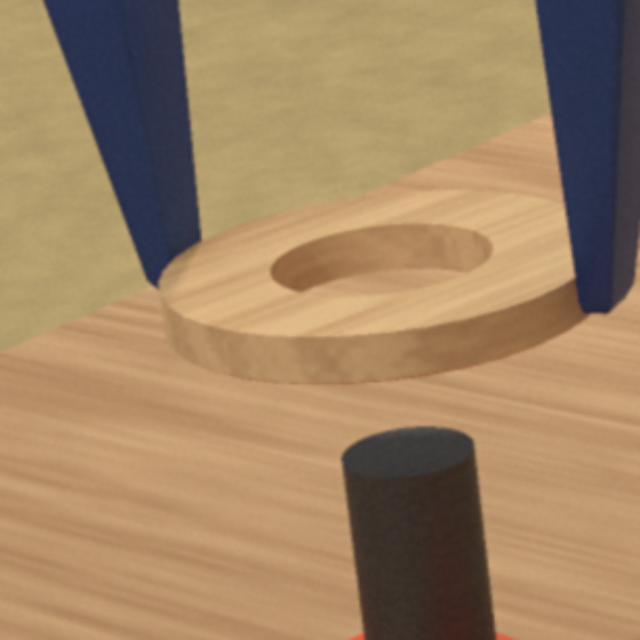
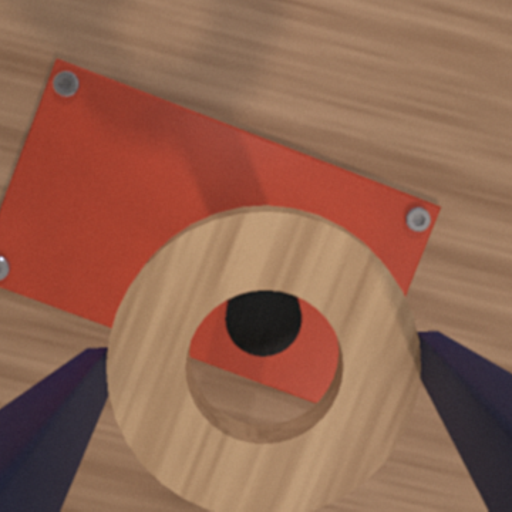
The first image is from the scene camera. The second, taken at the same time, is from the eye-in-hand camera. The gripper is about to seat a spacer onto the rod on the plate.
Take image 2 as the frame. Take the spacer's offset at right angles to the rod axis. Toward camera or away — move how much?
1.0 mm away from the camera.
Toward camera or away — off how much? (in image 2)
1.0 mm toward the camera.
